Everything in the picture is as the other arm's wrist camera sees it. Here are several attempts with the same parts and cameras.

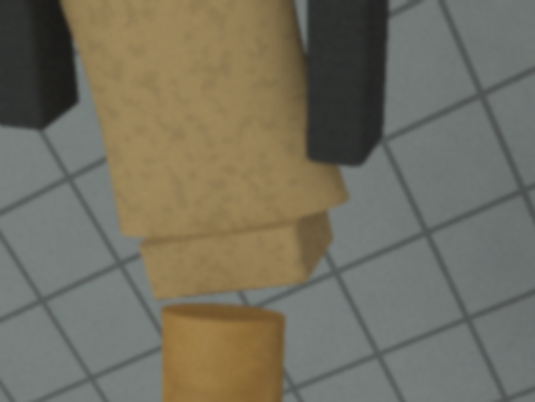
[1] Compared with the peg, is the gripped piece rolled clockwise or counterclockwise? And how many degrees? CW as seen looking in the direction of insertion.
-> 0°

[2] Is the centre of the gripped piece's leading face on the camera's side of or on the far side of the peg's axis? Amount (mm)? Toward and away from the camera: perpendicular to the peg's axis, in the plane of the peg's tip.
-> 10.5 mm to the far side

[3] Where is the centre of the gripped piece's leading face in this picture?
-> (245,269)

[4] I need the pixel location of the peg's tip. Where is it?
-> (222,312)

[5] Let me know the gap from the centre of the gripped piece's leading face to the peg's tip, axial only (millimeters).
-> 4.2

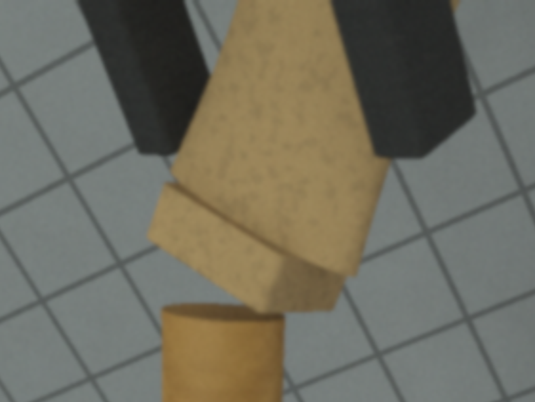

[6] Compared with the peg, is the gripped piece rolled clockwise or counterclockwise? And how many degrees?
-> 24° clockwise

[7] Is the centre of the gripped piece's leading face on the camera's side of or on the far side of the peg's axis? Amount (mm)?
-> 3.5 mm to the far side

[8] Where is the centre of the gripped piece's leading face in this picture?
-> (239,274)

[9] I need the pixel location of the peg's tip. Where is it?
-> (222,312)

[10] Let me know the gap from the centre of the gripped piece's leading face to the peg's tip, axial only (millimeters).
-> 4.7

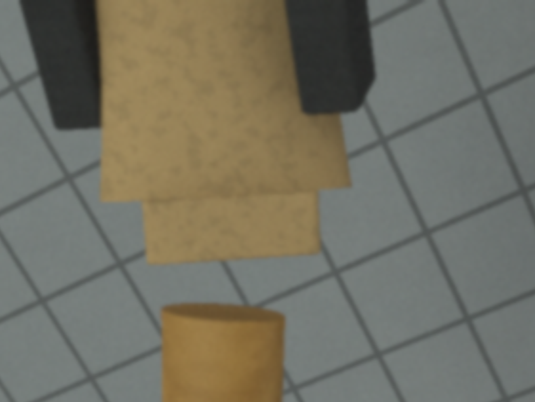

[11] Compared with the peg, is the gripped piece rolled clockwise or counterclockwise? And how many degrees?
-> 23° counterclockwise

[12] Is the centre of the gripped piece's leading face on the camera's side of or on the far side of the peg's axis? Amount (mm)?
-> 4.7 mm to the far side

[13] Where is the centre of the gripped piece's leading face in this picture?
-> (231,254)

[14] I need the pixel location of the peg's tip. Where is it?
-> (222,312)

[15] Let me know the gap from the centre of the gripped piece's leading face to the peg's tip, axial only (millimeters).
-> 7.3

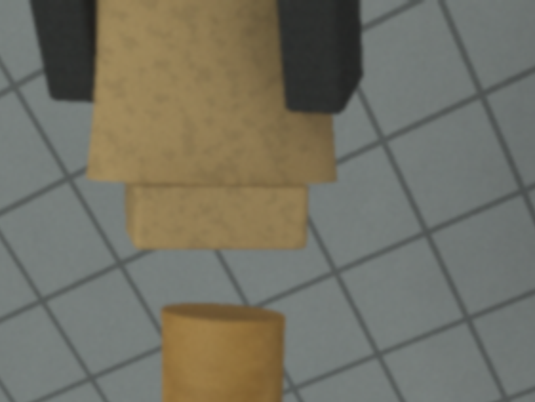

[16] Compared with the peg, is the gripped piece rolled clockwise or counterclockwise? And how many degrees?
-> 28° counterclockwise

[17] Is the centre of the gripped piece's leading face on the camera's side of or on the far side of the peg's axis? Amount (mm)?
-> 6.0 mm to the far side

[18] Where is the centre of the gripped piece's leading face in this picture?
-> (213,239)

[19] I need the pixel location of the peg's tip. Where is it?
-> (222,312)

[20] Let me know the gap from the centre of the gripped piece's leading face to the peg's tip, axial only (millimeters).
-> 9.1

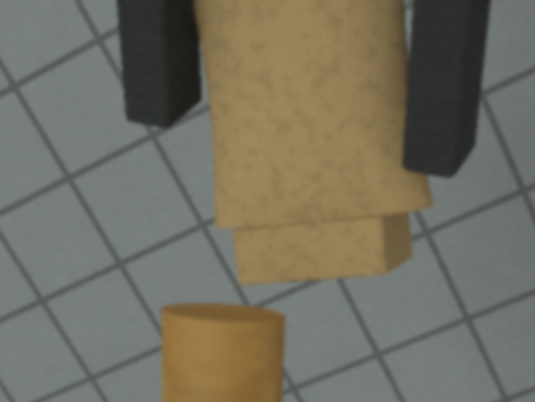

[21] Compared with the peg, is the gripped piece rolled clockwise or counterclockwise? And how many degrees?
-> 3° clockwise

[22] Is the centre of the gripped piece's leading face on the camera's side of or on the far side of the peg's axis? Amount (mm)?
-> 20.9 mm to the far side

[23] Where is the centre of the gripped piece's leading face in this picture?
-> (327,271)

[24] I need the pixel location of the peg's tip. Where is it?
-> (222,312)

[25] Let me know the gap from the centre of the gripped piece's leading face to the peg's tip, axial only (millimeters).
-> 2.4

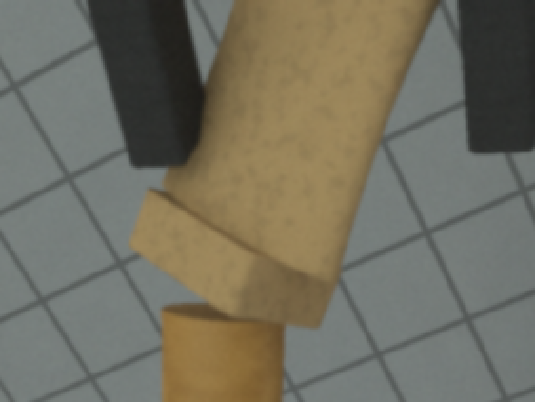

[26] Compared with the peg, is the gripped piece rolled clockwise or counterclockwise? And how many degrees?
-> 32° clockwise

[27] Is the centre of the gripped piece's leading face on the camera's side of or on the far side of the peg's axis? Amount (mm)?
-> 5.8 mm to the camera's side

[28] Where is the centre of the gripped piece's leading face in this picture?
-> (222,287)

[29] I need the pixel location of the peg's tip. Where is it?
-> (222,312)

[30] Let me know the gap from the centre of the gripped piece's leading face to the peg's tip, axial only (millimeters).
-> 4.6

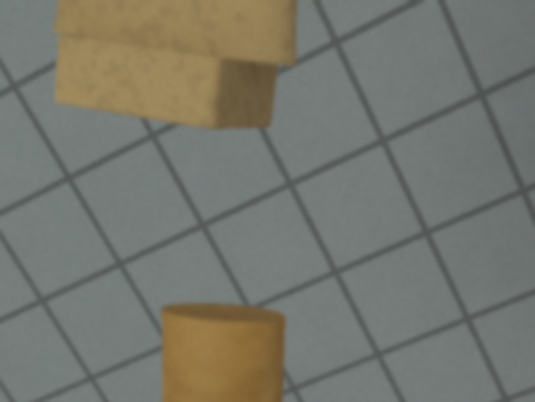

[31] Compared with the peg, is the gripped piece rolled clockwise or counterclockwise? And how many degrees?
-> 9° clockwise

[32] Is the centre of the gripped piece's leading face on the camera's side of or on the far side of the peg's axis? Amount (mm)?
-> 2.2 mm to the camera's side

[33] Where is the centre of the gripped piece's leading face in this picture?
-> (164,115)

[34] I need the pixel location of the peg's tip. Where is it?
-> (222,312)

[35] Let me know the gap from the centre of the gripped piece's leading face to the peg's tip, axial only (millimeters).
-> 26.4

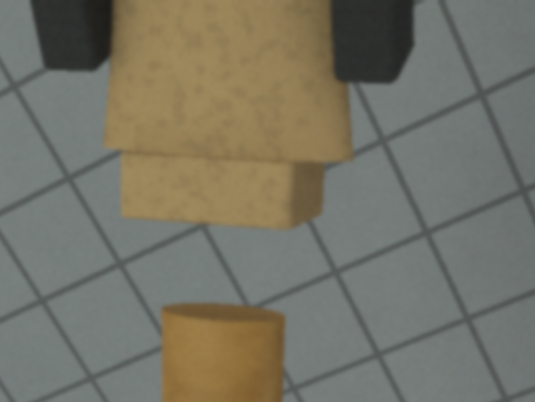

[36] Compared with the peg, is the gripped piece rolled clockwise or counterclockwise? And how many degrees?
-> 0°

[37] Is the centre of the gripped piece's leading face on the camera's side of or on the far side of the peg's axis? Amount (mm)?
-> 0.0 mm

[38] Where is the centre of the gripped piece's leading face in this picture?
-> (224,216)

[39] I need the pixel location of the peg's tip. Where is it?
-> (222,312)

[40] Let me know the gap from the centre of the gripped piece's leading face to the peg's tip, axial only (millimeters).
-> 13.2
